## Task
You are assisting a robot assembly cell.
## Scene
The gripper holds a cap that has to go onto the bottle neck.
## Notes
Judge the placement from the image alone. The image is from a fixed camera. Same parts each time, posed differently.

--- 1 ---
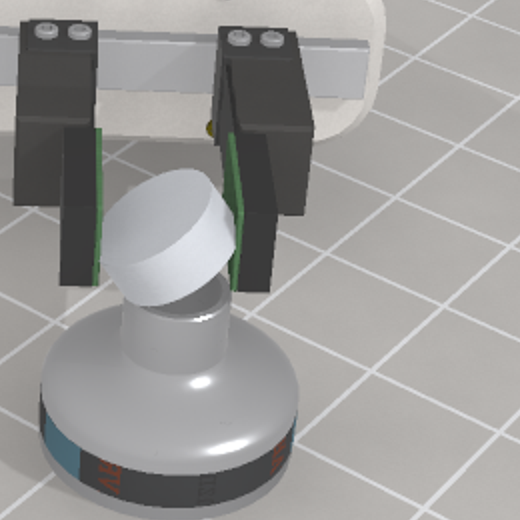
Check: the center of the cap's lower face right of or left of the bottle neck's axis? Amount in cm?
0.0 cm

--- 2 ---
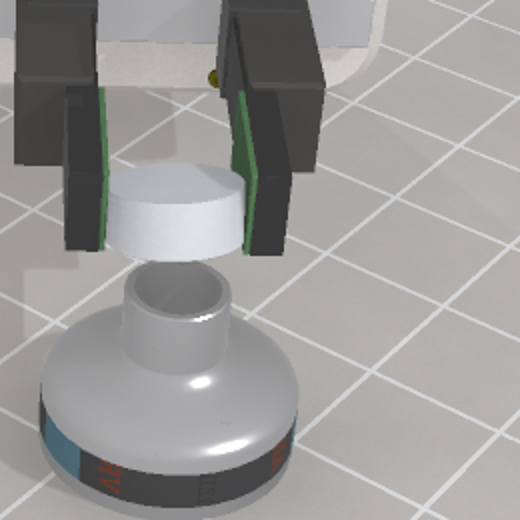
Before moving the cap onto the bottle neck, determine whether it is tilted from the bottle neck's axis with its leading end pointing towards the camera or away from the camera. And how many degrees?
16 degrees towards
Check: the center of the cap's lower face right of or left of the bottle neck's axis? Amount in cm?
0.2 cm left

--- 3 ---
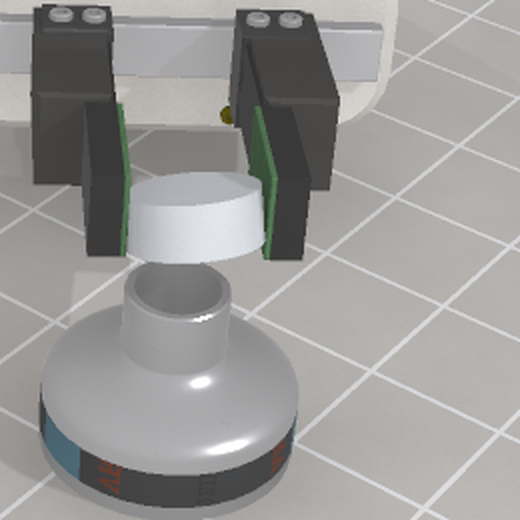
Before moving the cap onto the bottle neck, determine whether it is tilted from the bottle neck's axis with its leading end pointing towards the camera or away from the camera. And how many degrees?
19 degrees towards
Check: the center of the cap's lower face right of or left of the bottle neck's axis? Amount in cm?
0.3 cm right
